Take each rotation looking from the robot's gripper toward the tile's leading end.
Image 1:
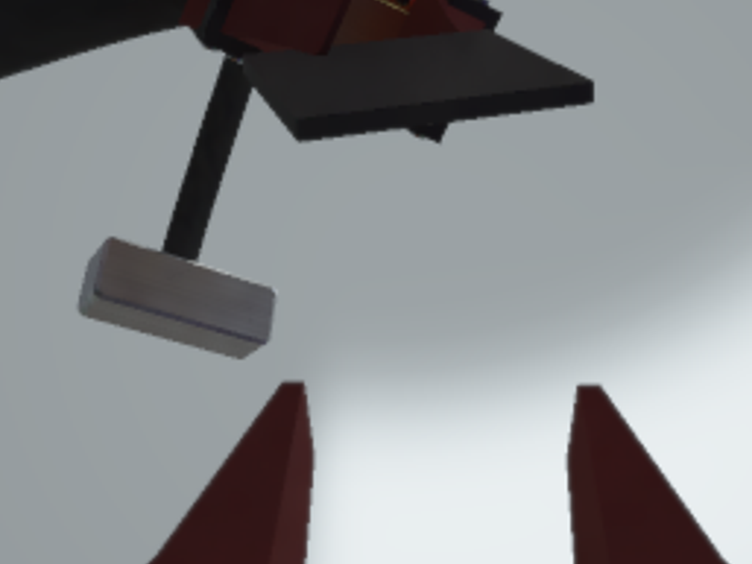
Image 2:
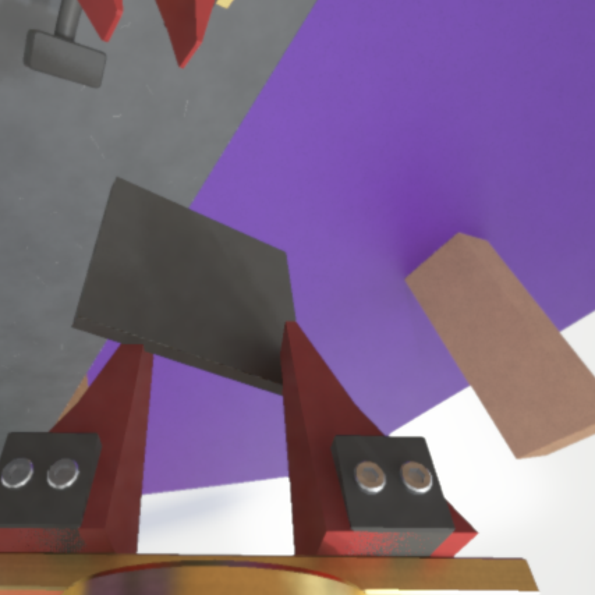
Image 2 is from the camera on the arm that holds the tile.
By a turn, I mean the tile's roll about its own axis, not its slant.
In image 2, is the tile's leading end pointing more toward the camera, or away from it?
Away

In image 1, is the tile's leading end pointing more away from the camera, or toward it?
Toward

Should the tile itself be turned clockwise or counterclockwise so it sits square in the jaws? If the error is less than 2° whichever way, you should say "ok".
Counterclockwise
